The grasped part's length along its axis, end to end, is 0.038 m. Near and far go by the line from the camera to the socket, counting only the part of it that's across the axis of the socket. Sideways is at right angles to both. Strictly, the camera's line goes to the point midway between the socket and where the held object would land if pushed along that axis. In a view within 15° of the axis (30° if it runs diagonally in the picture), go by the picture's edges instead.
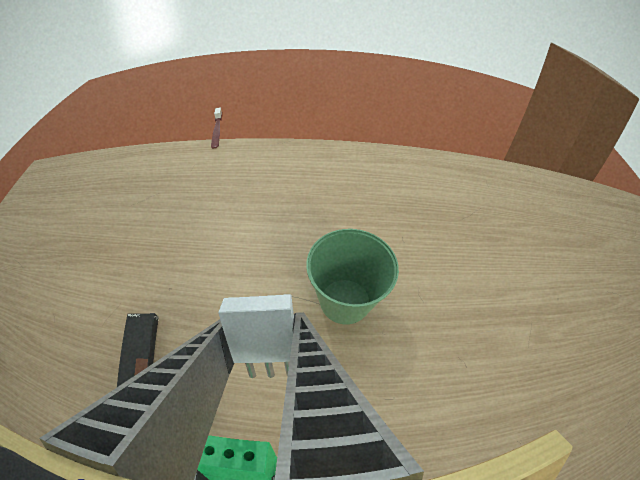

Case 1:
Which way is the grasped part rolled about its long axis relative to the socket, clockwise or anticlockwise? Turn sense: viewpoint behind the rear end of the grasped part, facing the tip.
Anticlockwise
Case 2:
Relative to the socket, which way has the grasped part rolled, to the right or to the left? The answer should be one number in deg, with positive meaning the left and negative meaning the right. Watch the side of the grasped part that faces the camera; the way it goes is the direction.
-5
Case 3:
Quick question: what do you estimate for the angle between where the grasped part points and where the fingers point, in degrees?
75
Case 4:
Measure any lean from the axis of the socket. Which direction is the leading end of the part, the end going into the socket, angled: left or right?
left
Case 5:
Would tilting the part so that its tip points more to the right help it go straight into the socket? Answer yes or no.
yes
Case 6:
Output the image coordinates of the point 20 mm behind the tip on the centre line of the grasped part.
(263, 340)
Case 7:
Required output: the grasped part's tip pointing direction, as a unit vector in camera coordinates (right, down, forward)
[0.05, 0.92, 0.39]
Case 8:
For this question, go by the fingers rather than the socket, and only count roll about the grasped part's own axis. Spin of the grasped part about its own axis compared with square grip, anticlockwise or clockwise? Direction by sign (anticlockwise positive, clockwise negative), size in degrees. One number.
0
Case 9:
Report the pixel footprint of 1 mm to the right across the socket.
2.5
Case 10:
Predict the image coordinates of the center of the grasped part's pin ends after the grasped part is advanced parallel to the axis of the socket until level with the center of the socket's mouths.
(274, 384)
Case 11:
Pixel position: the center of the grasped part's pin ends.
(271, 375)
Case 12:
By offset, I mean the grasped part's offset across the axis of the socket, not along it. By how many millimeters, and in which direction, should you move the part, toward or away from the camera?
23 mm toward the camera
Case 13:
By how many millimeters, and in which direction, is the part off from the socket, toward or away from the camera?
23 mm away from the camera
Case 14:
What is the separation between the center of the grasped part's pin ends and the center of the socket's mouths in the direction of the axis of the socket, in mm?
7
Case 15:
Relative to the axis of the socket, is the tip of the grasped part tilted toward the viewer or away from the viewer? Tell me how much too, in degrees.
3° toward
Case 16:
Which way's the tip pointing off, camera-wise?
Toward the camera.
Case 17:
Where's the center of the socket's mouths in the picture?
(228, 453)
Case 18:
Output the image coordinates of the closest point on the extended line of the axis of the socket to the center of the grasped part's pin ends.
(222, 445)
